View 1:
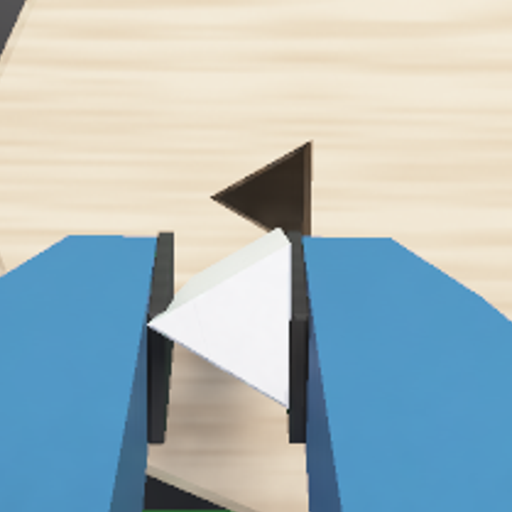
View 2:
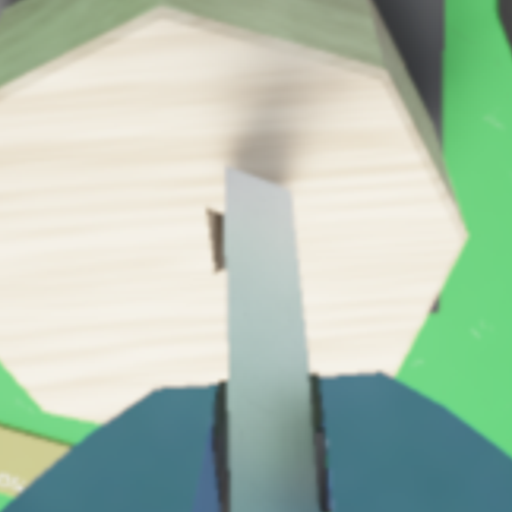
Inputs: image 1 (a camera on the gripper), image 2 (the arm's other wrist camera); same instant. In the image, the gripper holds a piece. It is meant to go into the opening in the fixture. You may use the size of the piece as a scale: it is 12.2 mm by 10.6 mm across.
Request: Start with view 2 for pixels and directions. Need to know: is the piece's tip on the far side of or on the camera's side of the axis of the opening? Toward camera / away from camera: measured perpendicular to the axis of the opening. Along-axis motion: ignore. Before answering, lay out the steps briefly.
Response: Tip at [249, 194], opening at [234, 239]
Gap along the axis ≈ 1.0 mm
Pushed straight in, it lands at [249, 190]
Its miss has a component of 48.4 px towards the camera
Scale that way ≈ 4.92 px/mm
Offset = 48.4 / 4.92 = 9.8 mm
Final answer: Camera's side
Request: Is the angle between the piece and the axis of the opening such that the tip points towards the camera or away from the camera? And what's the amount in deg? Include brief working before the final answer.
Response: If it were straight, the piece would be seen about 34° from end-on
It's seen about 34° from end-on
Its back end leans 34 - 34 = 0°
Final answer: 0°
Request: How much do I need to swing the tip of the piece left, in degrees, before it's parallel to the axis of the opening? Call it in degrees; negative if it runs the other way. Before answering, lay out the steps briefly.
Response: Tip at [249, 194]
50 mm back along its center line: [260, 412]
If it were straight, that would be at [260, 412]
The difference has a component of 0.0 px left
At about 7.82 px/mm, that's 0.0 / 7.82 = 0.0 mm
Its back end leans asin(0.0 / 50) = 0° that way
Final answer: 0
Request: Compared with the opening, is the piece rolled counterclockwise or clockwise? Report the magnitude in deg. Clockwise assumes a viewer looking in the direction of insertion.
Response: 0°
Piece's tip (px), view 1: [249, 276]
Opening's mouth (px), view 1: [277, 198]
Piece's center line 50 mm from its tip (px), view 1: [245, 303]
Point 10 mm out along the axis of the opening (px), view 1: [278, 198]
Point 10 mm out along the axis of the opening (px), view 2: [235, 276]
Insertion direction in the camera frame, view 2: [-0.10, -0.59, 0.80]
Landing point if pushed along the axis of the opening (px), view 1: [249, 276]
